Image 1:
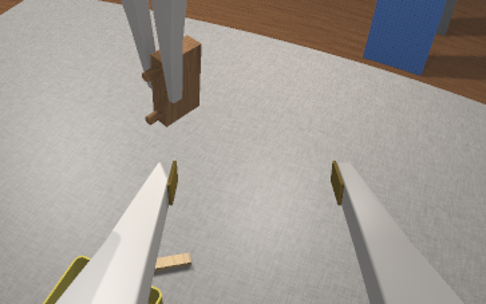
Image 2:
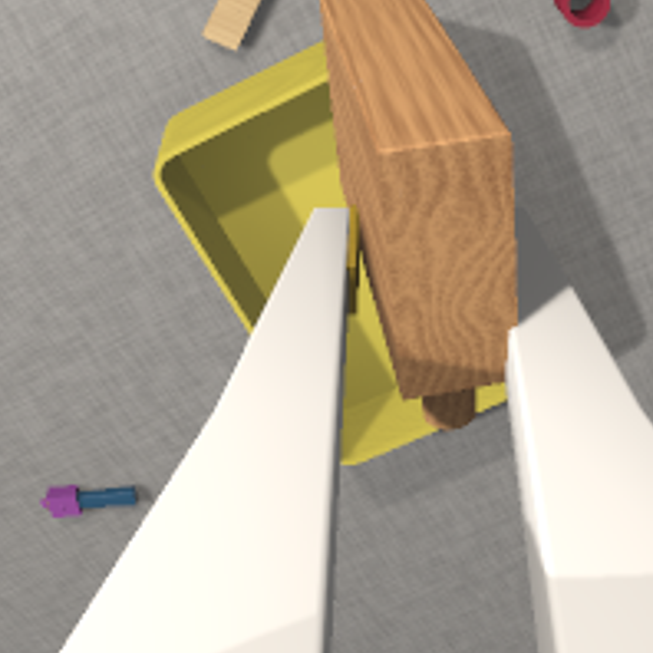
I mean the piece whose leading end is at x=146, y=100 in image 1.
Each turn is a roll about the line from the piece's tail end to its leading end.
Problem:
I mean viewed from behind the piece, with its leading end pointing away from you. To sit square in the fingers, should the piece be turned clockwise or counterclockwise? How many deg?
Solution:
Clockwise, 9.5 degrees
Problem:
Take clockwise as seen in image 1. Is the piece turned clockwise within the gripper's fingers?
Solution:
Yes
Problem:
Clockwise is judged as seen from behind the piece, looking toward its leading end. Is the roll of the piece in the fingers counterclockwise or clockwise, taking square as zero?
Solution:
Counterclockwise
